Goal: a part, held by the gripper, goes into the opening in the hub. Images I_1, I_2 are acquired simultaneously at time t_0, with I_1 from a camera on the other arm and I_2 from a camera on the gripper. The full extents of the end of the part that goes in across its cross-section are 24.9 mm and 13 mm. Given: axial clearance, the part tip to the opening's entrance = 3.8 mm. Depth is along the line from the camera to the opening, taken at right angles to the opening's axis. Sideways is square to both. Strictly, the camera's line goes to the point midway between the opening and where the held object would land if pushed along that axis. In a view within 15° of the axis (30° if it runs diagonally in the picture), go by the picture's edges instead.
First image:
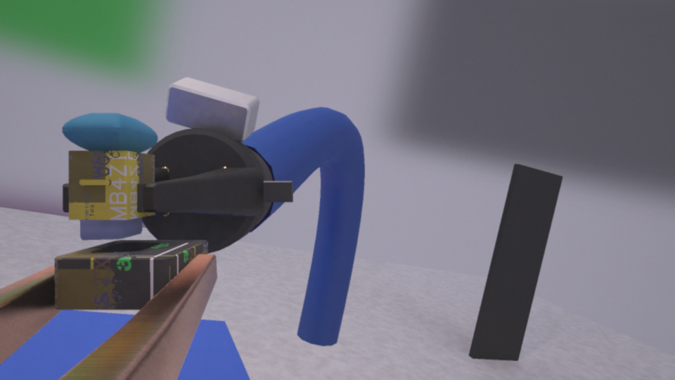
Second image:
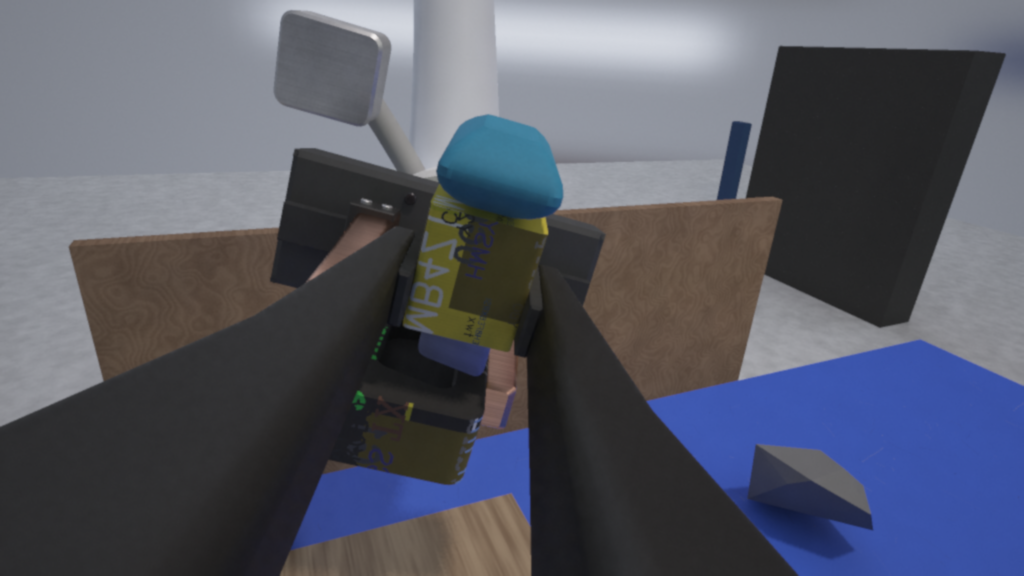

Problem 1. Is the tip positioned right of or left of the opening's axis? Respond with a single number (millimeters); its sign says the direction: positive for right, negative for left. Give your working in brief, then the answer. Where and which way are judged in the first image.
Tip at [115, 236], opening at [129, 247]
Gap along the axis ≈ 3.8 mm
Pushed straight in, it lands at [115, 246]
Its miss has a component of 14.6 px left
Scale that way ≈ 3.05 px/mm
Offset = 14.6 / 3.05 = 4.8 mm
Final answer: -4.8

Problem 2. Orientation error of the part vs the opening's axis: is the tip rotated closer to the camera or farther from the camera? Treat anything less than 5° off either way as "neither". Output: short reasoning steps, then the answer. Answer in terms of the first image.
If it were straight, the part would be seen about 84° from end-on
It's seen about 84° from end-on
Its back end leans 84 - 84 = 0°
Final answer: neither

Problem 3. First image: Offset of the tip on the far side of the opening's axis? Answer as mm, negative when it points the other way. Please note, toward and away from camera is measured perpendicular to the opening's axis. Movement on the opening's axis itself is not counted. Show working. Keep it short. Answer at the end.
The first image: tip at [115, 236], opening at [129, 247]
The second image: tip at [454, 338], opening at [422, 343]
Let g be the gap along the axis, d the offset away from the first image's camera, and s the offset to the right in the first image
s ≈ -4.8 mm
In the first image it looks 4.2 mm out along the axis: 0.99 g + 0.13 d = 4.2
In the second image it looks 2.5 mm out along the axis: 0.86 g - 0.47 d - 0.21 s = 2.5
Solving: g = 3.8 mm, d = 3.7 mm
Final answer: 3.7
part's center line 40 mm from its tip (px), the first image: [114, 125]
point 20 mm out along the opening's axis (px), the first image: [129, 191]
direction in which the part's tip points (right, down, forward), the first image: [0.00, 1.00, 0.02]
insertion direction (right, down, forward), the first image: [0.00, 1.00, 0.02]
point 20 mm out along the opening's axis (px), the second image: [444, 256]
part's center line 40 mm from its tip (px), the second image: [507, 145]
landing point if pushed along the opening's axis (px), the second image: [449, 353]
